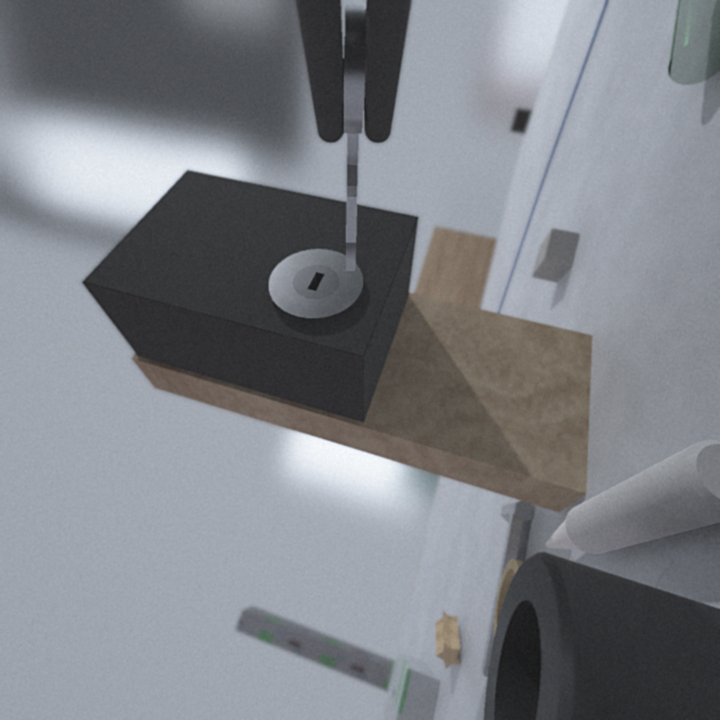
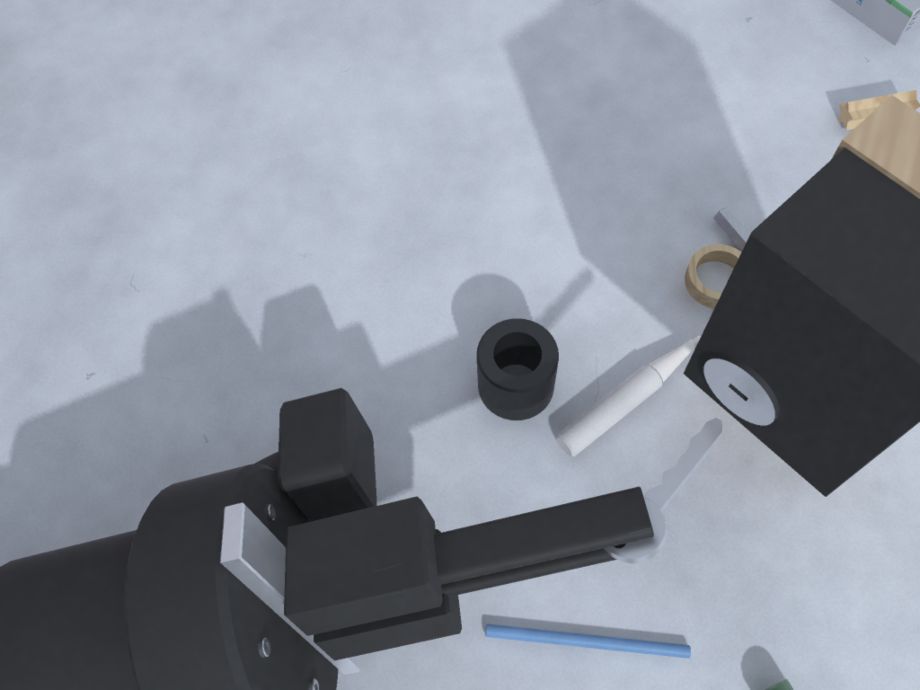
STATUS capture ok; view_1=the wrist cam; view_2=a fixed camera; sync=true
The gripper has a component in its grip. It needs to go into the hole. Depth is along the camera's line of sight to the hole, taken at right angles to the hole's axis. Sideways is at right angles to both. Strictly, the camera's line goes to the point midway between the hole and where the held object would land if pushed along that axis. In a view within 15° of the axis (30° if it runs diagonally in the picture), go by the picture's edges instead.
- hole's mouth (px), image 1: [316, 281]
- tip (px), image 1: [350, 268]
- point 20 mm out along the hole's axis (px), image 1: [308, 219]
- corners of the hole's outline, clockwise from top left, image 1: [316, 271], [324, 274], [315, 291], [306, 289]
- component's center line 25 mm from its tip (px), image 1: [352, 171]
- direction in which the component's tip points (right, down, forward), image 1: [-0.04, 0.63, 0.77]
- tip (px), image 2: [719, 421]
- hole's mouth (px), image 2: [738, 392]
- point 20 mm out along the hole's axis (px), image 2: [692, 437]
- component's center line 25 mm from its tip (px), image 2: [669, 482]
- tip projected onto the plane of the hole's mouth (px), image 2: [733, 407]
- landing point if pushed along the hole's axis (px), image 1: [351, 286]
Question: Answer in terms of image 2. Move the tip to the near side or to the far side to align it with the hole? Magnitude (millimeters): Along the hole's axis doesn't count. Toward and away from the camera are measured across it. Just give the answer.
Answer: near side, 9.3 mm
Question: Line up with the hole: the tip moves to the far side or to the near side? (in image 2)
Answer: near side
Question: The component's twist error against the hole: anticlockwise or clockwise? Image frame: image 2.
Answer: The twist error is anticlockwise.
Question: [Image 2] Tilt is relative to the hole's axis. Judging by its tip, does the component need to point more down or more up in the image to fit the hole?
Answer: down
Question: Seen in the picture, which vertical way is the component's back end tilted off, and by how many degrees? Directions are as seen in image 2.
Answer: Down, 6°
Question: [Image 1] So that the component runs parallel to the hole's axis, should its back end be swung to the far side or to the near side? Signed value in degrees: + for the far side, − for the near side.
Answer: -5
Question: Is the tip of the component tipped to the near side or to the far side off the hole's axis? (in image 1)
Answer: near side
